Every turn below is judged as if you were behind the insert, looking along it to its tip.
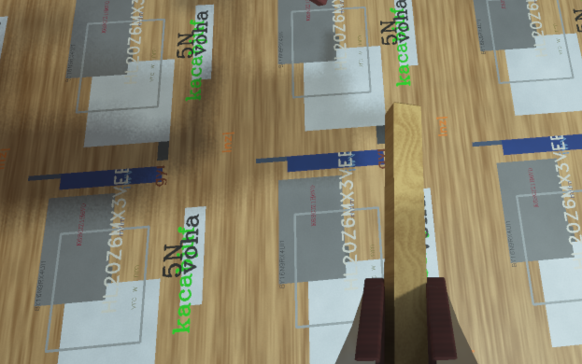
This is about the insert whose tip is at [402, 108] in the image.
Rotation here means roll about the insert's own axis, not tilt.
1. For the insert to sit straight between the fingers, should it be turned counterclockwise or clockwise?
counterclockwise
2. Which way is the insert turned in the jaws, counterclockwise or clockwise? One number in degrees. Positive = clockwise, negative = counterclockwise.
+19.6
